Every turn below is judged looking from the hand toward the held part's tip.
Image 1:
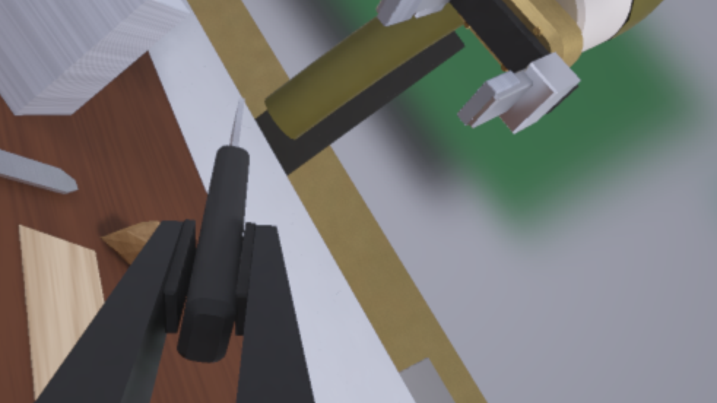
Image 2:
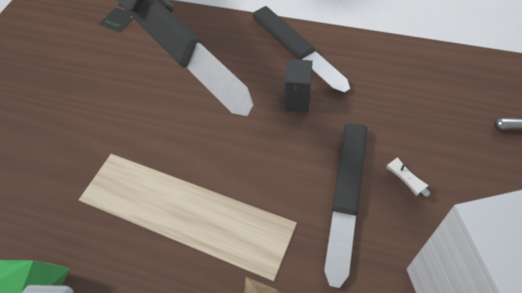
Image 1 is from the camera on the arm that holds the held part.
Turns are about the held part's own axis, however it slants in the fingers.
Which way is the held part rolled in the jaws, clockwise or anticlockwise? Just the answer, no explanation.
clockwise
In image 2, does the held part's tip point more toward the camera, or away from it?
toward
